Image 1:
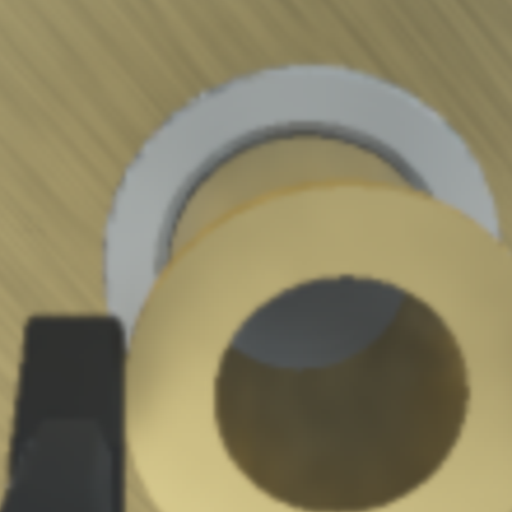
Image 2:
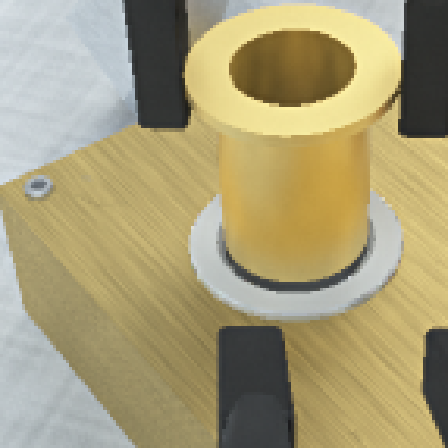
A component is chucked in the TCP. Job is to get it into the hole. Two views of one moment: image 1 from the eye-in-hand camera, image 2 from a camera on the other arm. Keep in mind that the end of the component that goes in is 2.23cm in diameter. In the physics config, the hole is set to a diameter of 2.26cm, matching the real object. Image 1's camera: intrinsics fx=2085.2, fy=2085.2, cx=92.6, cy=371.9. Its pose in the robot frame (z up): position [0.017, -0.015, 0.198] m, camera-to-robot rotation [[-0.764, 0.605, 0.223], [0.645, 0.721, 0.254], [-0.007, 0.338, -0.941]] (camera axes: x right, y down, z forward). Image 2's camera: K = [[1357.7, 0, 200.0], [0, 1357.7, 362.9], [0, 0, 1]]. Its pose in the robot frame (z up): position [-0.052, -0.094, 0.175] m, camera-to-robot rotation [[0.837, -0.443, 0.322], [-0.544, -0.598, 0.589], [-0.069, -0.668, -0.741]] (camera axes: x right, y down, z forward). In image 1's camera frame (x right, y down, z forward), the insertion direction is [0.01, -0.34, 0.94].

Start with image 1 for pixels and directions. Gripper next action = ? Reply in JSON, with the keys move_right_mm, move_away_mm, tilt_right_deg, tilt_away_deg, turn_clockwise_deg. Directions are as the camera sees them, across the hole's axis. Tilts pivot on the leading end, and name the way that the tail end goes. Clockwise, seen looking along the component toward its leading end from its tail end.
{"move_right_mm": 0.0, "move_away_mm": 0.1, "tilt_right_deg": 0, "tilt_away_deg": 0, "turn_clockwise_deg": 0}
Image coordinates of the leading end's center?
(302, 268)
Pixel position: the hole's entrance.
(301, 265)
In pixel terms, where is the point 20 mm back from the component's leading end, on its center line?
(325, 346)
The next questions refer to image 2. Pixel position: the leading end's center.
(295, 231)
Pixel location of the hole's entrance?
(295, 237)
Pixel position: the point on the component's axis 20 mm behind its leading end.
(293, 129)
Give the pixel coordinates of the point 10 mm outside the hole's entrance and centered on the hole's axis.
(294, 188)
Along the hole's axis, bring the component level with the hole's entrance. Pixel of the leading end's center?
(295, 237)
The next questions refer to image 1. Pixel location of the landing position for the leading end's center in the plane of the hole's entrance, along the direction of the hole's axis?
(301, 264)
